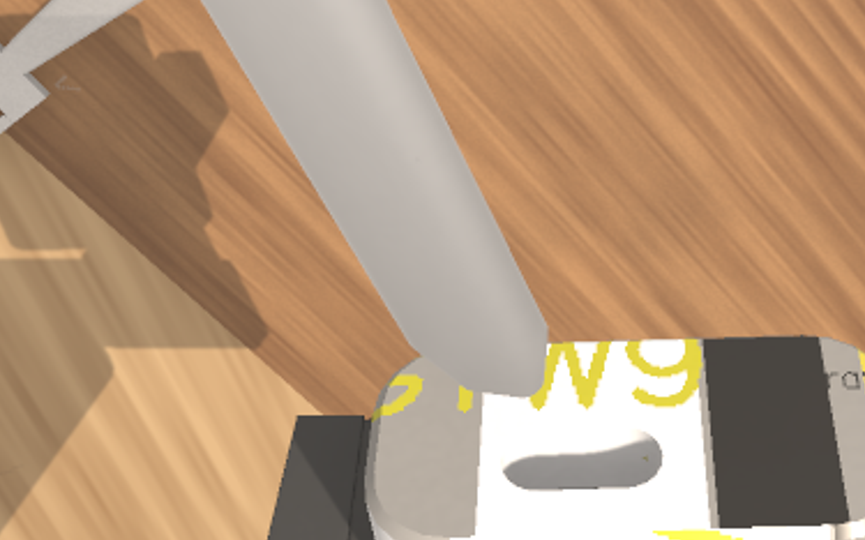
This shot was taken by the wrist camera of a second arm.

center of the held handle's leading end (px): (502, 380)
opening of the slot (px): (581, 458)
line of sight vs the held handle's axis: 45.5 deg
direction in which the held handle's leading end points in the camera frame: [0.28, 0.69, 0.67]
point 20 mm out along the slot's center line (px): (567, 214)
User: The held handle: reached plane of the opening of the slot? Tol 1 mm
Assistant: no
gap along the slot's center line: 8 mm
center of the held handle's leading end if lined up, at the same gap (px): (576, 373)
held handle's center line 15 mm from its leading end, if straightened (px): (478, 178)
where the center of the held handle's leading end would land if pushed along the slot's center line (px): (512, 465)
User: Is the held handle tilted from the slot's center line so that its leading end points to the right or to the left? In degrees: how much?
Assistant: 15.6 deg right
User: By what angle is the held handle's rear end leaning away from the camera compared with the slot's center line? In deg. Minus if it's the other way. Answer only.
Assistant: 2.6
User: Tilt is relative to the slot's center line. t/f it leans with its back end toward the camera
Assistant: false
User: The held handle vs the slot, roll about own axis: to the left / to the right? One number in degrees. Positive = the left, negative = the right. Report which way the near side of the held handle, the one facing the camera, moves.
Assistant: 23.3
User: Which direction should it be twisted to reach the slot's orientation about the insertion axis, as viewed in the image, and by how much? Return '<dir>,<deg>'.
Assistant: counterclockwise,23.3
